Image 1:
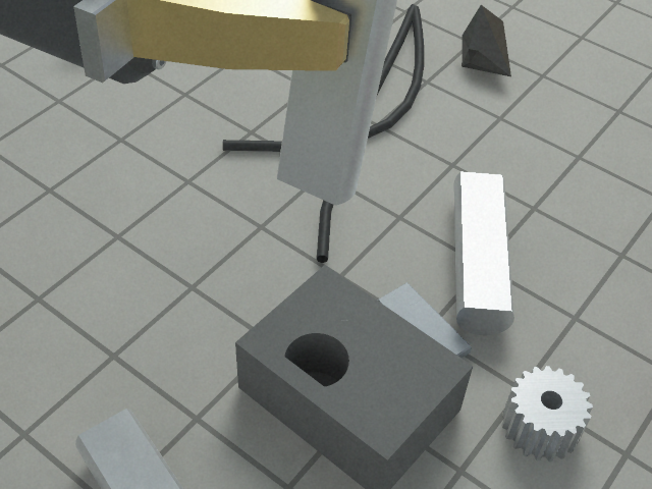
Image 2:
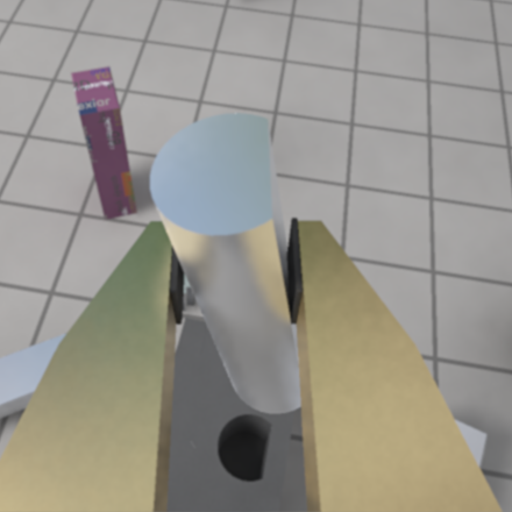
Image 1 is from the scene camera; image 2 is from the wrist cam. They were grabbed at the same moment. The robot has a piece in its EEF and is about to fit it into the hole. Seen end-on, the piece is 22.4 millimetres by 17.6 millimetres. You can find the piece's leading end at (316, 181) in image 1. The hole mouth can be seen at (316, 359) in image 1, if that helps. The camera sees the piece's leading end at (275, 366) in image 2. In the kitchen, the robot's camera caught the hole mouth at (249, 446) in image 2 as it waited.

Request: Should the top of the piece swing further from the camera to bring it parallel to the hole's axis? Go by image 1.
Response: no

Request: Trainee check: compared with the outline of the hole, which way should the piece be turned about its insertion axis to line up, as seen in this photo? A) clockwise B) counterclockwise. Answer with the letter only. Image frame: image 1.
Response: A

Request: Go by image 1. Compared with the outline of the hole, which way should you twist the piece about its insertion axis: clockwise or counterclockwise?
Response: Twist it clockwise.

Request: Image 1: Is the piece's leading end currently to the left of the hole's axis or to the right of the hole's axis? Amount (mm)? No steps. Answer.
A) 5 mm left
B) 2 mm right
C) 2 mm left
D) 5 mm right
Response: C

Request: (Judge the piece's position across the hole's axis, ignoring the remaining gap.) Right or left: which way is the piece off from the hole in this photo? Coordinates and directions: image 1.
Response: It's off to the left.

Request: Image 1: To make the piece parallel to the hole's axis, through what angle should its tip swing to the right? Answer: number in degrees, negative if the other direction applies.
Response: 6.4

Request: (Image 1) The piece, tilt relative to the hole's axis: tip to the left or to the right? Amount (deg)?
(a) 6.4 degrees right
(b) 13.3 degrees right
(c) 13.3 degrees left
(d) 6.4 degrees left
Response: d

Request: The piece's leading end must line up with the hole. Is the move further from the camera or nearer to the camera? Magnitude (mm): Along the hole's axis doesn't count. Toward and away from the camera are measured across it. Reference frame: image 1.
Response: 0 mm

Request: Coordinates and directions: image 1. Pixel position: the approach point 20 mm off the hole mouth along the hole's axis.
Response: (318, 326)

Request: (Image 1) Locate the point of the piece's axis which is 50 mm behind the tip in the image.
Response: (346, 16)

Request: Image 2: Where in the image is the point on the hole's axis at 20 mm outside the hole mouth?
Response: (252, 432)

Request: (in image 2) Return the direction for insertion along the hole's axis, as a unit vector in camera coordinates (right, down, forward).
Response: [-0.03, 0.58, 0.81]

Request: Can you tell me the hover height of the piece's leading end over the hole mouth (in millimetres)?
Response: 88 mm

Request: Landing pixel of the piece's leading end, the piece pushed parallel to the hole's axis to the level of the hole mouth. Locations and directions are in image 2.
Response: (252, 453)

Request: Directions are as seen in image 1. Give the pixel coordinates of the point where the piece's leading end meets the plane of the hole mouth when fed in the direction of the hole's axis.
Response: (310, 359)
